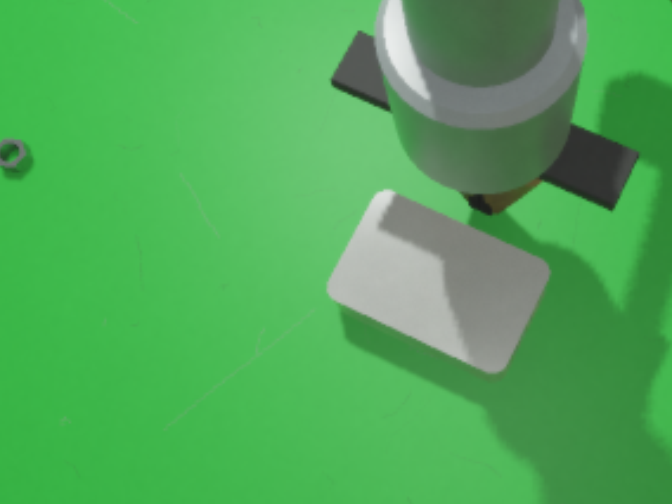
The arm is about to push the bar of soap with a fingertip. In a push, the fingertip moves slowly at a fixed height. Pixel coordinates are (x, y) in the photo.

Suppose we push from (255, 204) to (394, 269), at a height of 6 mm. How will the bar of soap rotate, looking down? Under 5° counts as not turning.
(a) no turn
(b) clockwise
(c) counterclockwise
a

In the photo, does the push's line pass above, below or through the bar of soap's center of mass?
Through it

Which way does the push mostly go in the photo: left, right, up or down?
right
